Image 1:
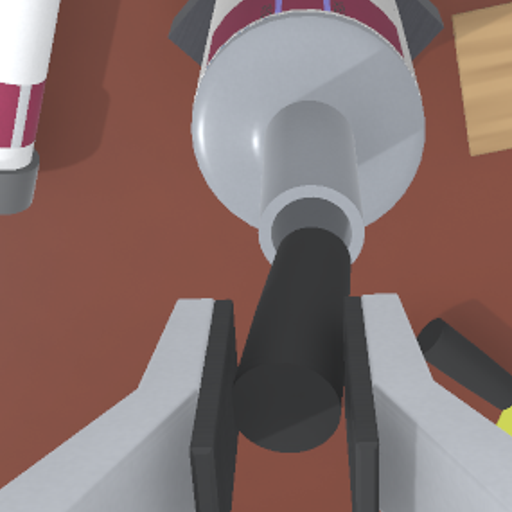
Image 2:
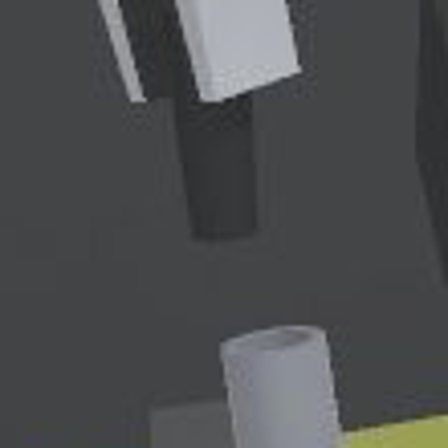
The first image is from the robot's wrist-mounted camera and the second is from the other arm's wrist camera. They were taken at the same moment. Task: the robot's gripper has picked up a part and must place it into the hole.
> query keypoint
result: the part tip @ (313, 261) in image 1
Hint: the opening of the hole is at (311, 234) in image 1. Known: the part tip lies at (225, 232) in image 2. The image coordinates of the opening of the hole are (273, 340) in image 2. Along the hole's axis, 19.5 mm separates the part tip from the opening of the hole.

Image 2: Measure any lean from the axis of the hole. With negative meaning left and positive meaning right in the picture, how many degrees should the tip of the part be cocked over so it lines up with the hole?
3°
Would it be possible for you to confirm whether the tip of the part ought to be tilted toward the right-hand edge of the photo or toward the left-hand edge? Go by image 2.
It ought to be tilted toward the right-hand edge.
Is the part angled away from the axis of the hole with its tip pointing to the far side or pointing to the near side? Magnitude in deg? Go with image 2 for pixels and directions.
5 degrees to the far side
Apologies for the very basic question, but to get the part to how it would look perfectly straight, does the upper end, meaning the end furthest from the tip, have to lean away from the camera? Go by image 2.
Yes
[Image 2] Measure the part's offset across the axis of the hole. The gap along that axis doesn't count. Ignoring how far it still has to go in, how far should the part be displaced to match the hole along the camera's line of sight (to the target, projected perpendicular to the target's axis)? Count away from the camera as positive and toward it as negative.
+2.8 mm
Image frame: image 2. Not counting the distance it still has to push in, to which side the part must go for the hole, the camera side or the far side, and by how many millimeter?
To the far side, 2.8 mm.
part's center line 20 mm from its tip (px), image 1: (298, 336)
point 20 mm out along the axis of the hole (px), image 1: (313, 297)
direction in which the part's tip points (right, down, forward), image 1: [0.06, -0.60, 0.80]
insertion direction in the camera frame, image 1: [-0.05, -0.60, 0.80]
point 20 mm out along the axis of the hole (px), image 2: (255, 222)
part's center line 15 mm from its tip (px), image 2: (216, 142)
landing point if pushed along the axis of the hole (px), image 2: (243, 349)
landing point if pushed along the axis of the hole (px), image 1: (311, 201)
